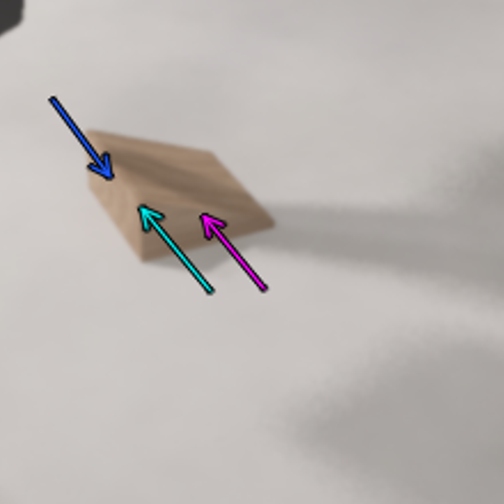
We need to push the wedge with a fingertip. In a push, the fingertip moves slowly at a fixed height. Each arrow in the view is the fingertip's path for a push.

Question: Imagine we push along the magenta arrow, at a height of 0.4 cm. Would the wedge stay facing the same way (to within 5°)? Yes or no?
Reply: No
